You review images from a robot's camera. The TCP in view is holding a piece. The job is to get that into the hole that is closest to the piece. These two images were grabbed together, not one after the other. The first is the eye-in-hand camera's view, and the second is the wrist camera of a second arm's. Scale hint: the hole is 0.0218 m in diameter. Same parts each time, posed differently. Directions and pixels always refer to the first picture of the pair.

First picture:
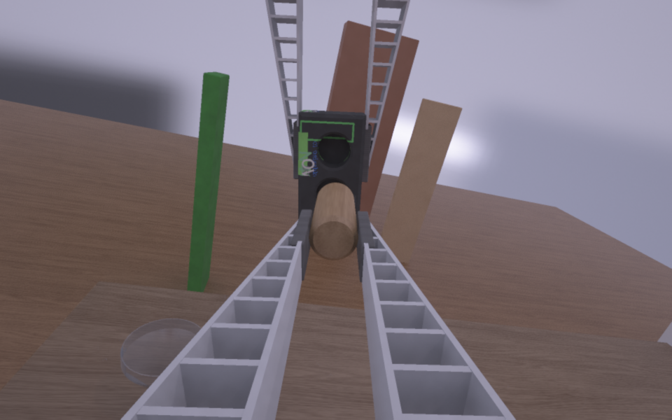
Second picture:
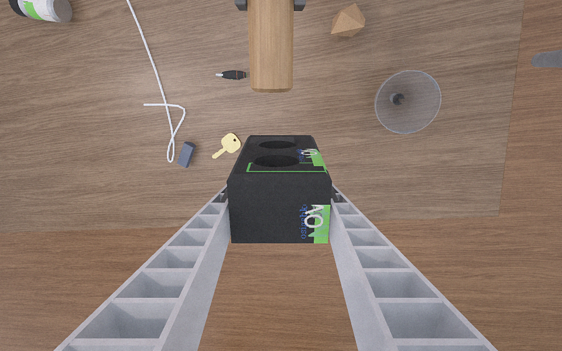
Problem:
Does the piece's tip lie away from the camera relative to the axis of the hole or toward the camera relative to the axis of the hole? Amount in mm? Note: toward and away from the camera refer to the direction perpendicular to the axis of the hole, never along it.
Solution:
Toward, 6.4 mm
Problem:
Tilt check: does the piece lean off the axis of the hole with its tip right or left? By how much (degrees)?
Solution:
0°
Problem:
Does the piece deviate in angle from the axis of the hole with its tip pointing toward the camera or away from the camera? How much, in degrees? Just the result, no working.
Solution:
0°
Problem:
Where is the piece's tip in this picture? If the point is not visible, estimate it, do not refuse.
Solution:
[335, 199]
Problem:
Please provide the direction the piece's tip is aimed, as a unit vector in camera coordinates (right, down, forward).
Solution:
[0.01, -0.34, 0.94]

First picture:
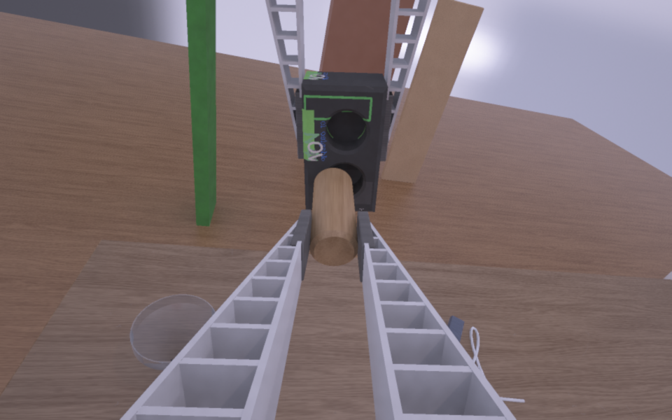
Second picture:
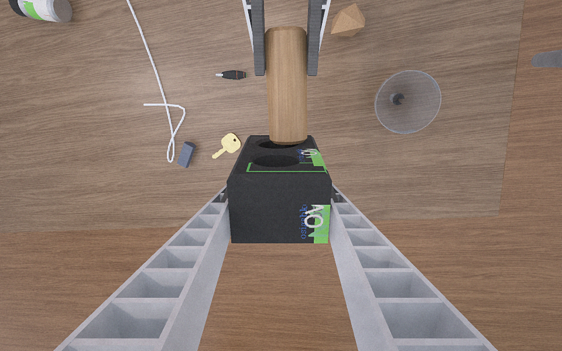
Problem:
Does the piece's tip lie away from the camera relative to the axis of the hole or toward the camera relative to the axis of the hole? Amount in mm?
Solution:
Away, 0.3 mm
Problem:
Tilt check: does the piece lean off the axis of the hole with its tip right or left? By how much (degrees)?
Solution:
Left, 2°
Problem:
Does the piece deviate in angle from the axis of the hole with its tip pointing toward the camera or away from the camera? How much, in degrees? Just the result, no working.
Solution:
Toward, 2°
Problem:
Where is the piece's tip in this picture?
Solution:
[333, 182]
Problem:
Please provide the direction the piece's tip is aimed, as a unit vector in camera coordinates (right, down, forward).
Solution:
[-0.02, -0.60, 0.80]

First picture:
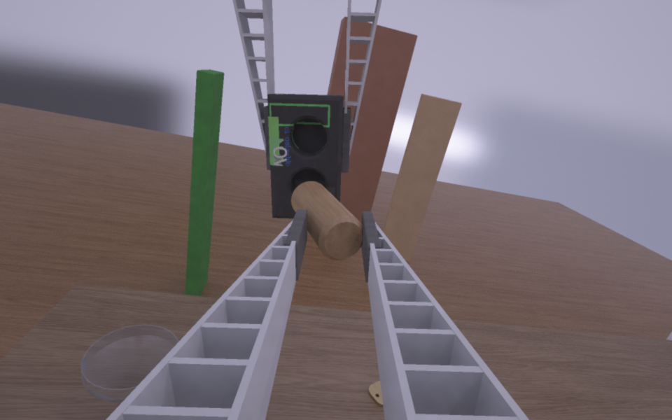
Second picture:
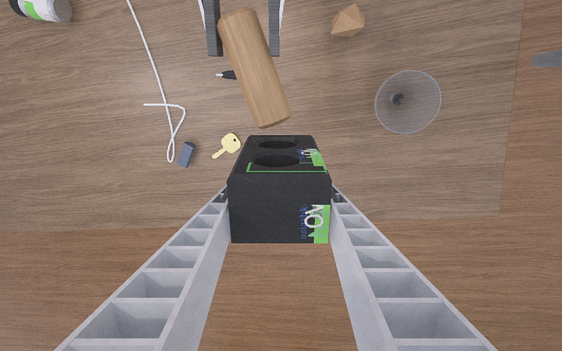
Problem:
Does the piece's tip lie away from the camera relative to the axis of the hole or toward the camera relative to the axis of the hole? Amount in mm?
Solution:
Away, 2.8 mm
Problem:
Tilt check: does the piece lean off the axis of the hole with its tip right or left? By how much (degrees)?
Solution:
Left, 20°
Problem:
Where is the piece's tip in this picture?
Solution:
[308, 198]
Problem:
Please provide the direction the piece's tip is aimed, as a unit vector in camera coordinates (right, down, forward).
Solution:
[-0.34, -0.36, 0.87]

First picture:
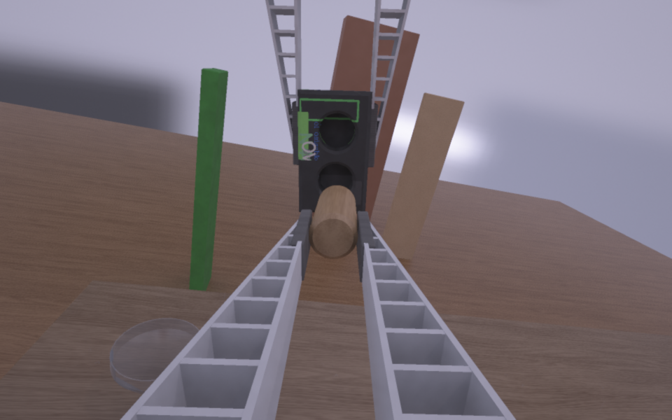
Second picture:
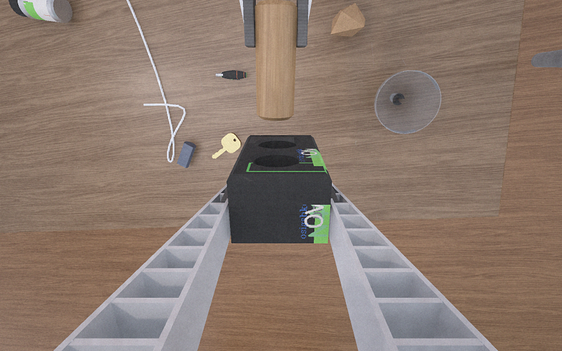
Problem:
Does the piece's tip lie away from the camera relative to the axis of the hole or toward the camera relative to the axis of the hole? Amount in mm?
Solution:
Away, 9.0 mm
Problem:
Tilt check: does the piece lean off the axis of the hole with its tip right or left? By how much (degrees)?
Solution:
Right, 1°
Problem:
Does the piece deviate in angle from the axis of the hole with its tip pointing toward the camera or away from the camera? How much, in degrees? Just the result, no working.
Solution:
Away, 3°
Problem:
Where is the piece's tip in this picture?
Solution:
[337, 202]
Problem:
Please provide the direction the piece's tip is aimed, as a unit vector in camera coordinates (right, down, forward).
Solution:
[0.03, -0.30, 0.95]
